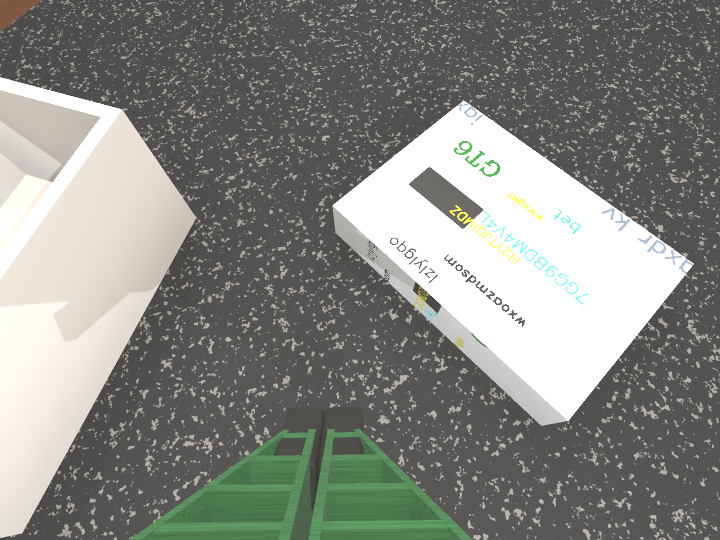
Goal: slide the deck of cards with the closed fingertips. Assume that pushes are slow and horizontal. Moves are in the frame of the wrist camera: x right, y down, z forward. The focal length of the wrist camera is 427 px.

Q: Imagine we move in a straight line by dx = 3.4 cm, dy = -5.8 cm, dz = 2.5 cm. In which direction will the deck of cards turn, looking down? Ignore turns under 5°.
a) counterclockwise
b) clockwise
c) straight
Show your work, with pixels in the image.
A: The push goes from (325, 427) to (431, 230).
In the image, it goes mostly up.
The center of mass is at (498, 246). Projected to the push's height, it's at (503, 240).
The push's line passes left of the center of mass.
Pushing up, left of the center of mass, turns it clockwise.
Answer: b
